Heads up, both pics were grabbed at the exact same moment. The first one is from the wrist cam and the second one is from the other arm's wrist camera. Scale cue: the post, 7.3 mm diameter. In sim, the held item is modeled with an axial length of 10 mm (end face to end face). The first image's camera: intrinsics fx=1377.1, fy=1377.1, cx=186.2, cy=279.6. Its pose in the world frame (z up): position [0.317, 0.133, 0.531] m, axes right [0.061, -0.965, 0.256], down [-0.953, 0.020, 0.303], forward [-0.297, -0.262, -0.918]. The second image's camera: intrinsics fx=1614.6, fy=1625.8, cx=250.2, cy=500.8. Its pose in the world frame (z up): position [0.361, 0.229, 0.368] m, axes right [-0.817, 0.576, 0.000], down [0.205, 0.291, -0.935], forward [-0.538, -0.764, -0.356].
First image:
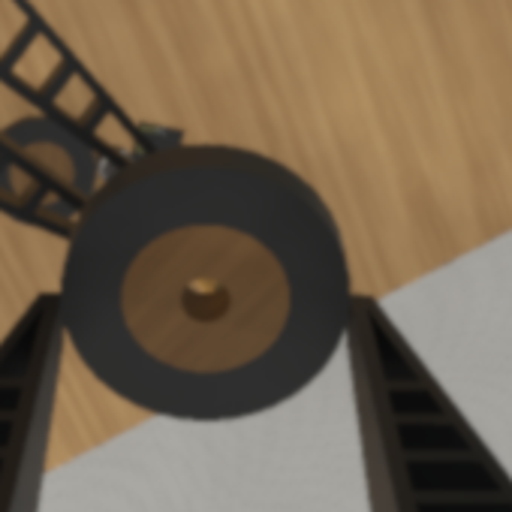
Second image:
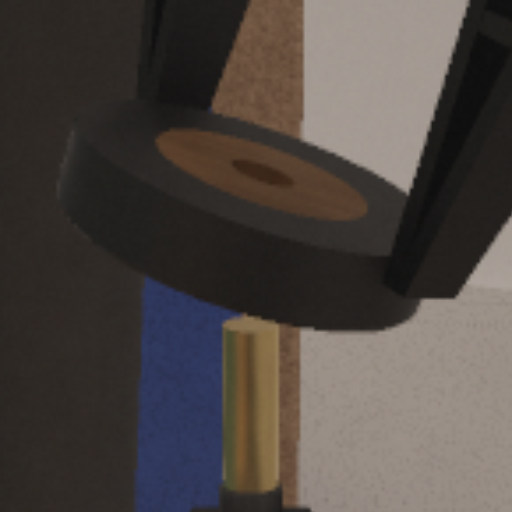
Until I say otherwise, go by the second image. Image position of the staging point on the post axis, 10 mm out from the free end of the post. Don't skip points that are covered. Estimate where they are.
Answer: [250, 247]

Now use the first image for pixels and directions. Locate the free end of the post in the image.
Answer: [232, 294]

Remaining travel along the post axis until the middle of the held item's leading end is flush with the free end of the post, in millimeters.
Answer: 12.4 mm

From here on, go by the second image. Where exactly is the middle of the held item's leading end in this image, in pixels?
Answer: [238, 249]

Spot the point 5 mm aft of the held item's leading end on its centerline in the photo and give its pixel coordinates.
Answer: [250, 210]

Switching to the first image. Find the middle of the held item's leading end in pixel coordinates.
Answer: [205, 271]

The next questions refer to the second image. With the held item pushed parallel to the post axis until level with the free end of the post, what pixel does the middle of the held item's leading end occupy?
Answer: [238, 349]

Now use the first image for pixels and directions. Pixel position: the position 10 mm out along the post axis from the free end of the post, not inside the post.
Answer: [249, 312]

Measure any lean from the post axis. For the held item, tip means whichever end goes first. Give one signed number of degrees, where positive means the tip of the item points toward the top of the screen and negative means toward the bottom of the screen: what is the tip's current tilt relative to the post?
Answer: 10

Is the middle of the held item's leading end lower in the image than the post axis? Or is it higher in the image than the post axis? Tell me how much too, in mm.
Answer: Higher, 8.6 mm

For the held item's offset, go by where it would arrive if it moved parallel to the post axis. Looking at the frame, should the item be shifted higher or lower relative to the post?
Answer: Lower

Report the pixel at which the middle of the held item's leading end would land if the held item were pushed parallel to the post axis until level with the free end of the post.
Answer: [186, 250]

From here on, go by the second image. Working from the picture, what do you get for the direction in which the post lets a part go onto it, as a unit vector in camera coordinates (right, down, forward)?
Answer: [0.00, 0.93, 0.36]

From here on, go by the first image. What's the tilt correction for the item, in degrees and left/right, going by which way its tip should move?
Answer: 15° left

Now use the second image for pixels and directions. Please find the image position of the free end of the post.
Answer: [250, 324]
